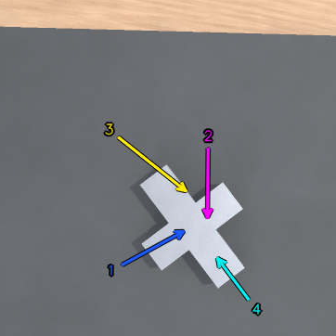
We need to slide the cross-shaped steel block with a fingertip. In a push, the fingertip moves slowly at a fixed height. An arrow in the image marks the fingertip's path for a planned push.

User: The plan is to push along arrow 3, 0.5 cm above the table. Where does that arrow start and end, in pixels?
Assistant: From (118, 137) to (185, 190)

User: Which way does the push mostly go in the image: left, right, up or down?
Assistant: right

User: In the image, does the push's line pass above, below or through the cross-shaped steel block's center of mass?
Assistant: Above it

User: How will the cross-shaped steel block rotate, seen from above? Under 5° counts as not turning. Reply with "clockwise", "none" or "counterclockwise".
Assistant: clockwise
